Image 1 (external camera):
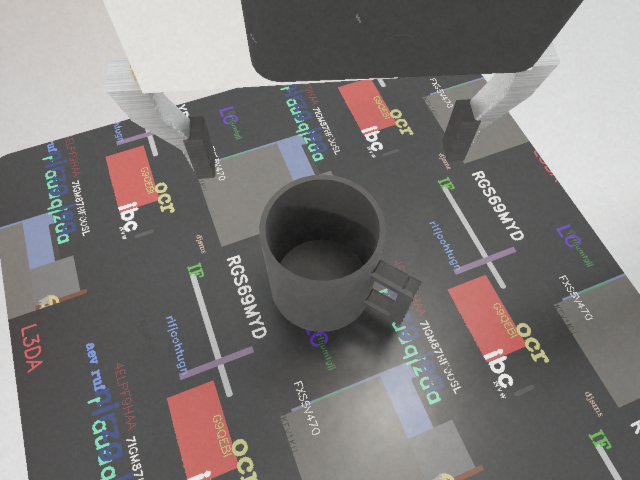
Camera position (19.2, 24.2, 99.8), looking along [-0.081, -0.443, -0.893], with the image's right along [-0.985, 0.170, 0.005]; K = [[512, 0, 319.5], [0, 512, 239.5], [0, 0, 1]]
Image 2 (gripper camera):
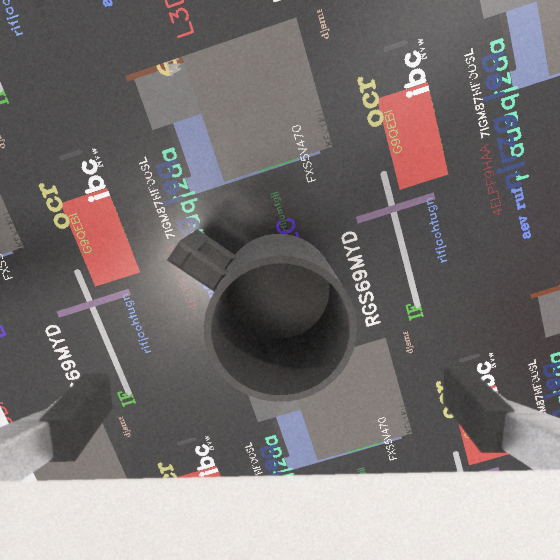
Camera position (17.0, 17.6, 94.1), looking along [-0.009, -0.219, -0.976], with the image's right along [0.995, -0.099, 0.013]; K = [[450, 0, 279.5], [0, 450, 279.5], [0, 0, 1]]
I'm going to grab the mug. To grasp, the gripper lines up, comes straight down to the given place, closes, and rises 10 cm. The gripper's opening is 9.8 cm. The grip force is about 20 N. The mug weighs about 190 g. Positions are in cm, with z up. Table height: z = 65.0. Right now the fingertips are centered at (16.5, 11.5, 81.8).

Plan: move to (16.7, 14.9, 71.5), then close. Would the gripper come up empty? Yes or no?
Yes
